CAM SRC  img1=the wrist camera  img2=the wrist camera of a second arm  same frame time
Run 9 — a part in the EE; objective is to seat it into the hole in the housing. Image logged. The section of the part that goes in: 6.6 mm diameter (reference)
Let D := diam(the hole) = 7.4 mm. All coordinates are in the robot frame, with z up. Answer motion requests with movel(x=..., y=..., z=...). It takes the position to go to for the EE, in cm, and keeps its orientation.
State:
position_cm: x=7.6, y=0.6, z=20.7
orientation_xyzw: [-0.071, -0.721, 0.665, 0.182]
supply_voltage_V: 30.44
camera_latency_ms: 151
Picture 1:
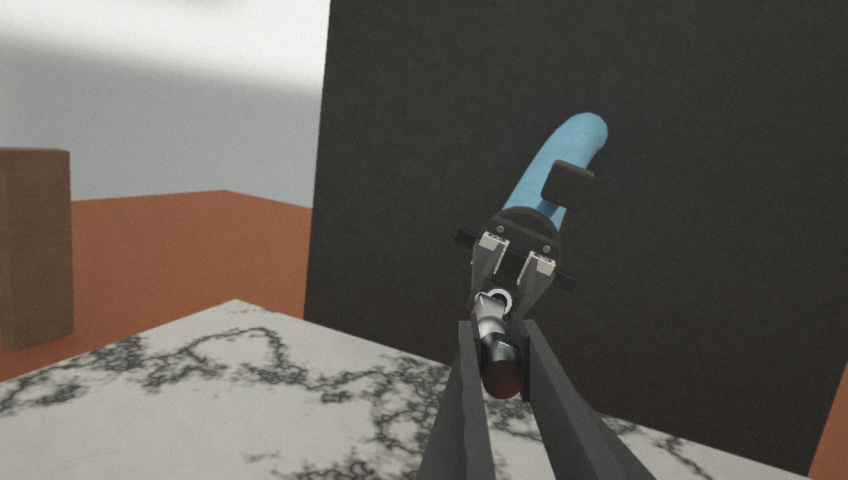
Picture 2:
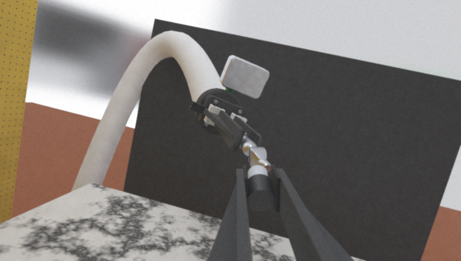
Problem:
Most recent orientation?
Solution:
[-0.071, -0.721, 0.665, 0.182]
